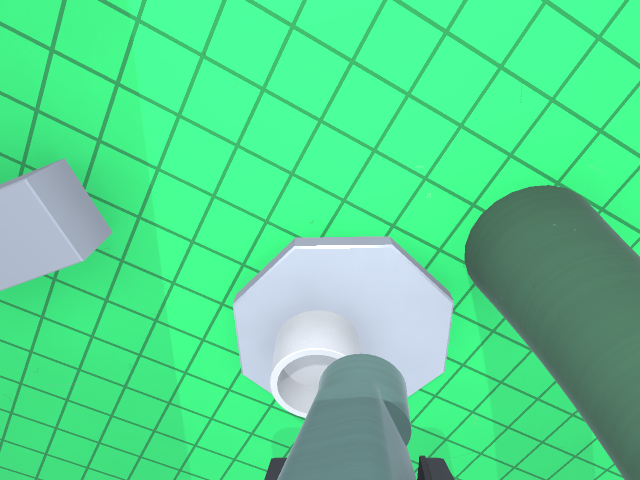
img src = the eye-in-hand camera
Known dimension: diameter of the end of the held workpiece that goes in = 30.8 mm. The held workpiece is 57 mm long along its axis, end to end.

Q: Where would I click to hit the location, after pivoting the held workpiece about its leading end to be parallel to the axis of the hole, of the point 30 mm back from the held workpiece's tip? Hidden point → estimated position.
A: (370, 462)
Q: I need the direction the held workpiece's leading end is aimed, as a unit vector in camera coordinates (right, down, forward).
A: [0.09, -0.43, 0.90]
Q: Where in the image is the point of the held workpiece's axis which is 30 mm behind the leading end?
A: (361, 462)
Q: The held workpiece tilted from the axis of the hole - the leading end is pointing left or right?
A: Right
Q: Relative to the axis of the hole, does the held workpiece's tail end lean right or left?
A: Left
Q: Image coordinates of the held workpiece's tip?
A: (362, 385)
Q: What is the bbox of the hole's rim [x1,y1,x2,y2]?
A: [277, 354, 357, 414]
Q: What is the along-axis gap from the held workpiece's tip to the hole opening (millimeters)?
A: 20 mm
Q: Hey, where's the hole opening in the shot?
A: (317, 385)
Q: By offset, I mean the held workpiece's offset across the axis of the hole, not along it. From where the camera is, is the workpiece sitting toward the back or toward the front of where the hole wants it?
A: front
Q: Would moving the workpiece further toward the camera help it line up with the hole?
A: No
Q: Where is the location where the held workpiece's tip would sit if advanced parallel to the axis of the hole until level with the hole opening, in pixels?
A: (358, 348)
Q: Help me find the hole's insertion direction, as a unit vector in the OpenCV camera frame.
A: [0.01, -0.43, 0.90]
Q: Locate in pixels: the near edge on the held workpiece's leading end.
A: (362, 353)
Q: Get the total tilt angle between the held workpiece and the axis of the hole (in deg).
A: 5 degrees
